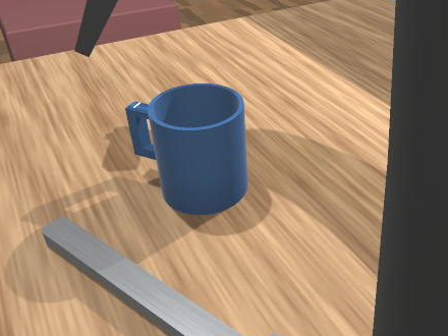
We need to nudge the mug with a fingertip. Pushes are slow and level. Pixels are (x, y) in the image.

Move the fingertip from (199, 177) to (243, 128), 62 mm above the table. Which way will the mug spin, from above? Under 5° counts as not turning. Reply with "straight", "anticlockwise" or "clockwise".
anticlockwise
